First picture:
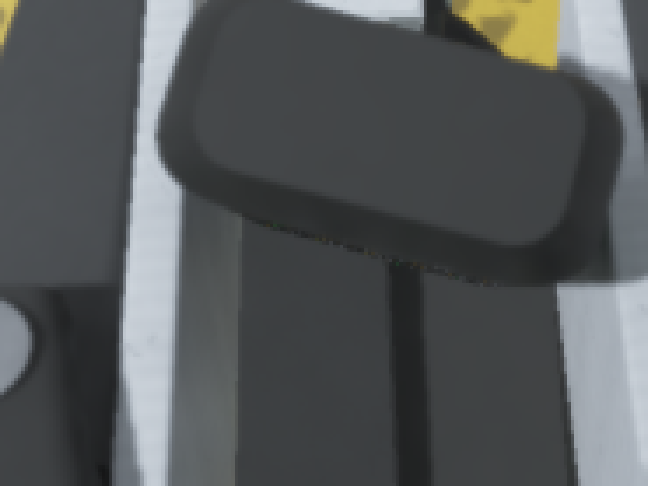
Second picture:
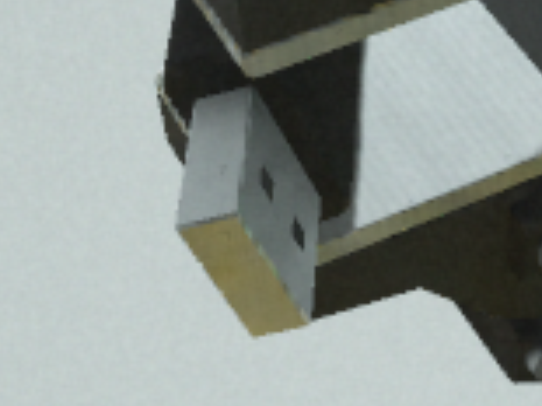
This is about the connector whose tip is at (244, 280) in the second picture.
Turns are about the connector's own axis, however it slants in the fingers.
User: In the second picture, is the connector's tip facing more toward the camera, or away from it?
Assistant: Toward
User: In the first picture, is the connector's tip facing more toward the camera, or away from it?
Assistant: Away
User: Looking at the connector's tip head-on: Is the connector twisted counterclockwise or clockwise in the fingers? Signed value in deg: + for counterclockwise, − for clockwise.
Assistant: 18.2
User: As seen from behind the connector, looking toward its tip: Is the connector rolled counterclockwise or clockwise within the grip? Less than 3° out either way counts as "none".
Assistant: Clockwise
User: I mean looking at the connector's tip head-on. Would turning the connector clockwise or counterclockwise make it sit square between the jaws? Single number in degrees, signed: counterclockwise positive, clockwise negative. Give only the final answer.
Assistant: -18.2
